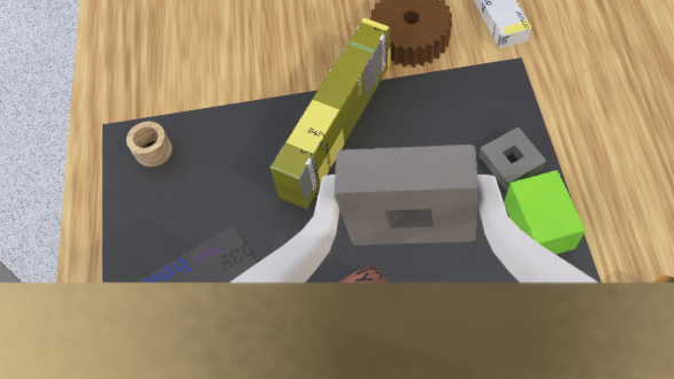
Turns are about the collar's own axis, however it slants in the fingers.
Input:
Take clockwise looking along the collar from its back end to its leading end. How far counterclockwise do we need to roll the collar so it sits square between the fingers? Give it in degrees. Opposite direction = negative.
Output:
-5
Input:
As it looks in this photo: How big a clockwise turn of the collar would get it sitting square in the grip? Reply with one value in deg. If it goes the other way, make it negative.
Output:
5
